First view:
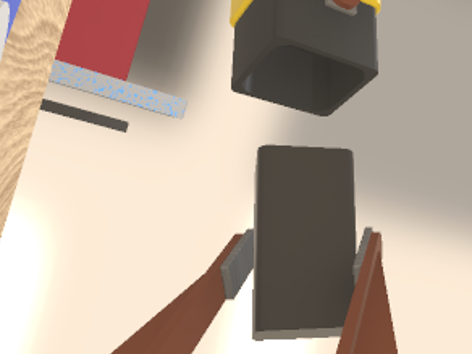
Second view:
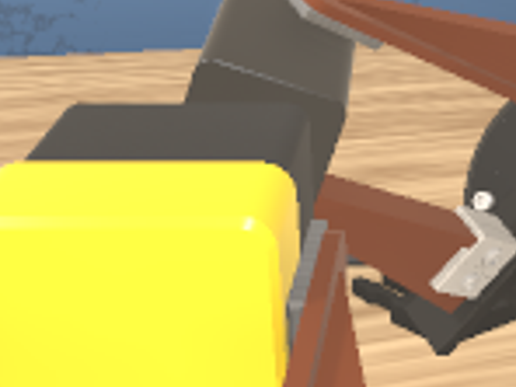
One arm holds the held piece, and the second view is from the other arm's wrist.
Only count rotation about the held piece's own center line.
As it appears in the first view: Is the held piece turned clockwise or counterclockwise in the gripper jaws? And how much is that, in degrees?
clockwise, 20 deg
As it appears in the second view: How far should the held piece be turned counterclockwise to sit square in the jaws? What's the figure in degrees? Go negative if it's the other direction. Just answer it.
-20
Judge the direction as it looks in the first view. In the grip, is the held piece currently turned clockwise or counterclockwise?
clockwise
